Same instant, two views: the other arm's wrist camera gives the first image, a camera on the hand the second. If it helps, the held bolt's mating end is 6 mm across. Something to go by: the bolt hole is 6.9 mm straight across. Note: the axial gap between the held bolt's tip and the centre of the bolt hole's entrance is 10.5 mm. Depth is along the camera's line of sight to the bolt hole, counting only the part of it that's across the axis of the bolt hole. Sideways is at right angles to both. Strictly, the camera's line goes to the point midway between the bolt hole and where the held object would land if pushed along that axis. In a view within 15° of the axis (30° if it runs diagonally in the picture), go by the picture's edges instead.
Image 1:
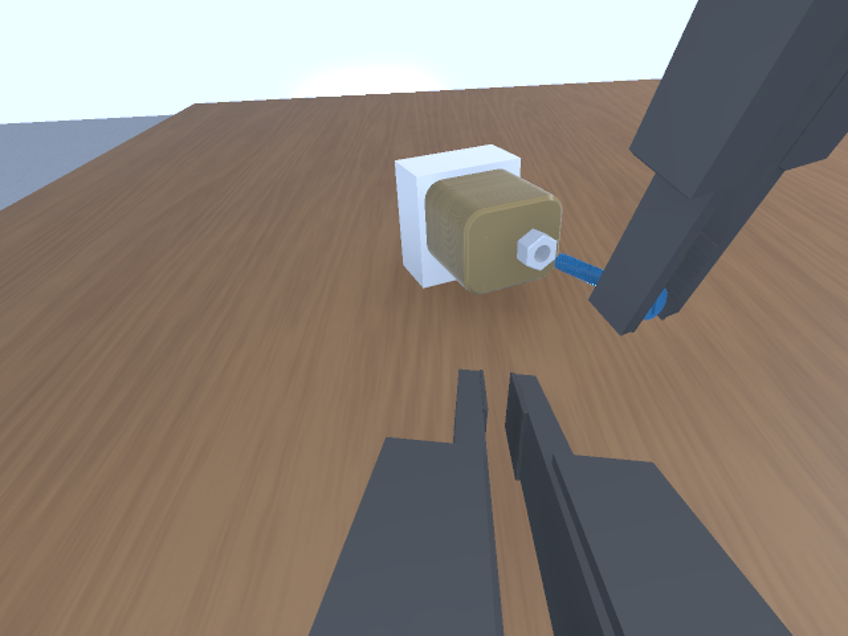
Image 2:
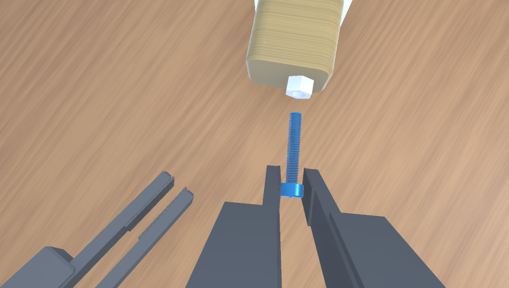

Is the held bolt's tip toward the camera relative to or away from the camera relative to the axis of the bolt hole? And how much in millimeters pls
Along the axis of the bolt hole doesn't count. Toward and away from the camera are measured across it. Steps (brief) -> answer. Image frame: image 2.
Image 2: tip at [295, 113], bolt hole at [298, 94]
Image 1: tip at [560, 261], bolt hole at [542, 253]
Let g be the gap along the axis, d the offset away from image 2's camera, and s the offset to the right in image 2
s ≈ 0.5 mm
In image 2 it looks 9.4 mm out along the axis: 0.94 g + 0.33 d = 9.4
In image 1 it looks -1.5 mm across the axis (down is positive): 0.73 d - 0.68 s = -1.5
Solving: g = 10.6 mm, d = -1.6 mm
Answer: Toward, 1.6 mm
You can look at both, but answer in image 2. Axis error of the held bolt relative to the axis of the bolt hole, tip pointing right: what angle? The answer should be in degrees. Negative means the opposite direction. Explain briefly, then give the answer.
Tip at [295, 113]
30 mm back along its center line: [291, 174]
If it were straight, that would be at [285, 174]
The difference has a component of 6.8 px right
At about 2.15 px/mm, that's 6.8 / 2.15 = 3.2 mm
Its back end leans asin(3.2 / 30) = 6° that way, so its tip points left
Answer: -6
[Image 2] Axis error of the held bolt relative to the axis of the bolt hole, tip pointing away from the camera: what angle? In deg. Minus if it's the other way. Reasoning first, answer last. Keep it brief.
If it were straight, the held bolt would be seen about 75° from end-on
It's seen about 70° from end-on
Its back end leans 75 - 70 = 5° toward the camera, so its tip points away from the camera
Answer: 5
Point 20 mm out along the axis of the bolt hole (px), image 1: [575, 277]
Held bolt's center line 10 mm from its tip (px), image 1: [580, 270]
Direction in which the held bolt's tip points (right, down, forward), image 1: [-0.47, -0.40, 0.79]
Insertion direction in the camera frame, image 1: [-0.39, -0.50, 0.77]
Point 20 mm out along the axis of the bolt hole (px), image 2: [291, 133]
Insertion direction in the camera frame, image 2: [0.19, -0.97, 0.14]
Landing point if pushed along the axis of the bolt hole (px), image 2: [299, 93]
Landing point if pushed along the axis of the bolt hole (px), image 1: [543, 249]
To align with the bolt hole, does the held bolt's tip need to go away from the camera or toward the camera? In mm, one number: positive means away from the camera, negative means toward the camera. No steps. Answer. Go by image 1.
0.7
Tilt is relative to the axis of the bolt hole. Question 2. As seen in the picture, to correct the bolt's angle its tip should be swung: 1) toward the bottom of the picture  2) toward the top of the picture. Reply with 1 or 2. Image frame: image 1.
2
